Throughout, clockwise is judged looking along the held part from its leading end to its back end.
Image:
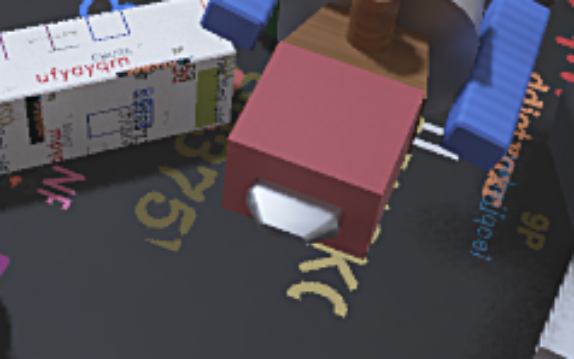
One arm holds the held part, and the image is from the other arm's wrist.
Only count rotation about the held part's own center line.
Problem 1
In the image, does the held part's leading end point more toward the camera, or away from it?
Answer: toward
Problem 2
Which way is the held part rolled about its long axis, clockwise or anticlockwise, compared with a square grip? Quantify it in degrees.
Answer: 13° anticlockwise
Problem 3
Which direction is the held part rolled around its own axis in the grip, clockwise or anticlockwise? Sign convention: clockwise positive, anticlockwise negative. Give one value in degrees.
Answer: -13
